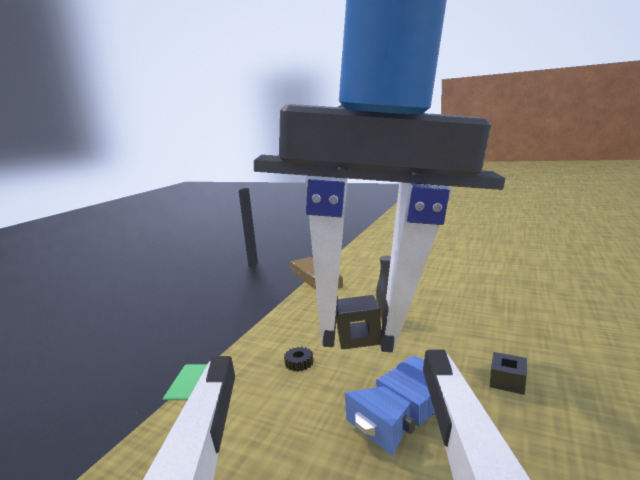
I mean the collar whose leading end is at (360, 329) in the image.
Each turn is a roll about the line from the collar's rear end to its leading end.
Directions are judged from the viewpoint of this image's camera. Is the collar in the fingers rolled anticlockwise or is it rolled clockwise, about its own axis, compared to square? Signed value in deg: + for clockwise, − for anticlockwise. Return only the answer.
-9.6
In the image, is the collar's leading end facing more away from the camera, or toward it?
toward
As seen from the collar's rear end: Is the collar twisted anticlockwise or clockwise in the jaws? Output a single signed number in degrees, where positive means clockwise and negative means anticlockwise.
+9.6
